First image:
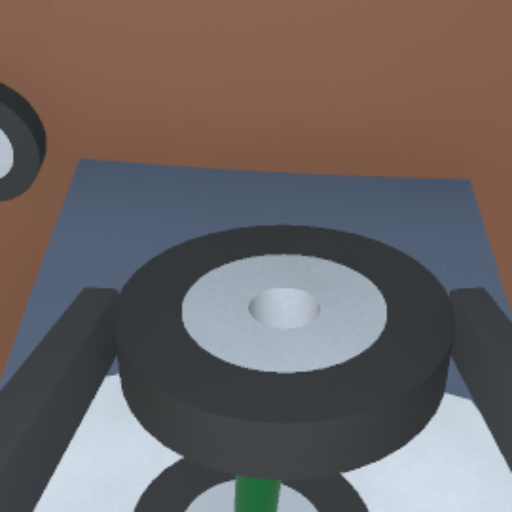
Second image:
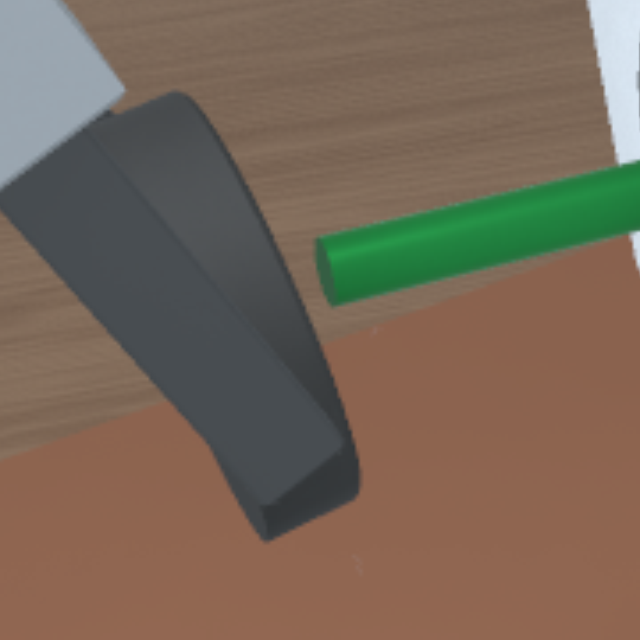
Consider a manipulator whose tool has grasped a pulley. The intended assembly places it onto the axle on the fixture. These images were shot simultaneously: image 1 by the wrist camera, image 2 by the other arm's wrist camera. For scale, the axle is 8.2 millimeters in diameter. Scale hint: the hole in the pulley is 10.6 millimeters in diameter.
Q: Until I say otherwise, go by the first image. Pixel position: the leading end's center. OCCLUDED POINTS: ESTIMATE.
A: (283, 366)
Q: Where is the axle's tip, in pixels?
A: (266, 400)
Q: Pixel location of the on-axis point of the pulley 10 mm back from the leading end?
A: (284, 315)
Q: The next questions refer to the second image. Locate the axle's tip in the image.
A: (324, 272)
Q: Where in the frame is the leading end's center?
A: (268, 292)
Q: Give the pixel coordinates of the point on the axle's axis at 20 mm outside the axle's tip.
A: (151, 314)
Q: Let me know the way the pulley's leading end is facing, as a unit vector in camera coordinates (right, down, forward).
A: [0.88, -0.39, 0.27]
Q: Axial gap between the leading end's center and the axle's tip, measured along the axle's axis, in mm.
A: 6.2 mm
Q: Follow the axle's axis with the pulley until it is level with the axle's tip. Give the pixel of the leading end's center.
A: (320, 279)
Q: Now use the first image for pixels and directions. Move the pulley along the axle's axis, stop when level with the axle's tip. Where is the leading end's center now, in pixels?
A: (280, 390)
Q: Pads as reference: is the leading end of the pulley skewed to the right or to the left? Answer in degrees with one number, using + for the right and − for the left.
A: -1
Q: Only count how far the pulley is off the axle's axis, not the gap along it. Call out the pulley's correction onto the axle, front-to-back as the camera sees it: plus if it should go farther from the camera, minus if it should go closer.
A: -2.4 mm
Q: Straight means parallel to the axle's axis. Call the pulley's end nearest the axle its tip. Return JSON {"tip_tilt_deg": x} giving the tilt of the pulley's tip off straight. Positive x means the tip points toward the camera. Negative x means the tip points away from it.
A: {"tip_tilt_deg": 10}
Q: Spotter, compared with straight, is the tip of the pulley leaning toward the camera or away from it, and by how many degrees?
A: Toward the camera, 10°
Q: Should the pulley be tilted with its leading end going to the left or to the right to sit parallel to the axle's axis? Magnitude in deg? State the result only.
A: left, 4°
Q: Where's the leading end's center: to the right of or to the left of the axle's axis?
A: right
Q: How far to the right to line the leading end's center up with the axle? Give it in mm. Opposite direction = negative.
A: -2.1
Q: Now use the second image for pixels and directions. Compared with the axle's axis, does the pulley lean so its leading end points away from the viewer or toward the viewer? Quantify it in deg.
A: toward, 3°
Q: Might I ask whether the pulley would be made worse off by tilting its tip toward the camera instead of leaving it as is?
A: Yes
